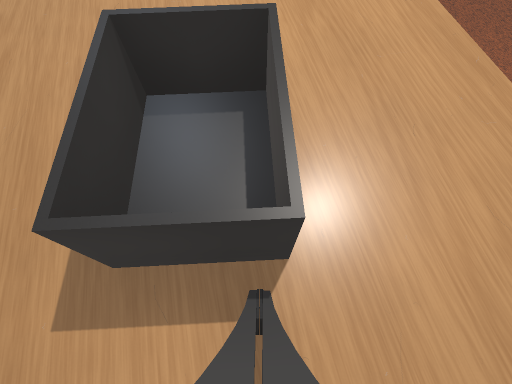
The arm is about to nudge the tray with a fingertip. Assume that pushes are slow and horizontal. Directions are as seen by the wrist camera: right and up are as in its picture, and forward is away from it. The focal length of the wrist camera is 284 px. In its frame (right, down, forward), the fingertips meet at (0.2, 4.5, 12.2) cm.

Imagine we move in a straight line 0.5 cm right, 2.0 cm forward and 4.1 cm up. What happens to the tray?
It slides, and turns counterclockwise by about 15° (seen from above).
